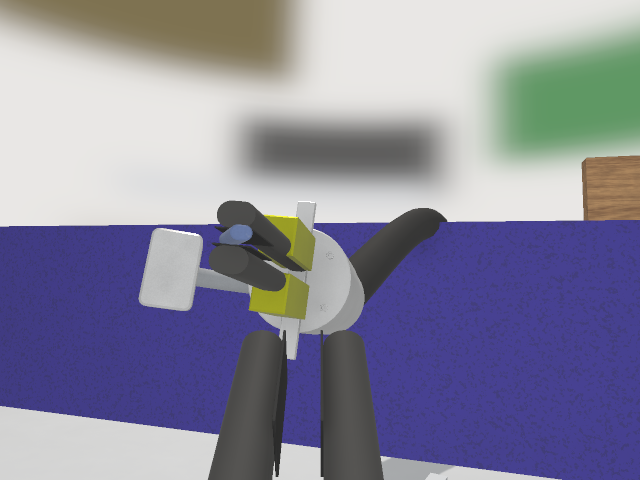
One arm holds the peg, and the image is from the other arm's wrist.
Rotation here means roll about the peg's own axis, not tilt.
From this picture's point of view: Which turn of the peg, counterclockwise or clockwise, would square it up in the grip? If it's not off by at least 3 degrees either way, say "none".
Clockwise
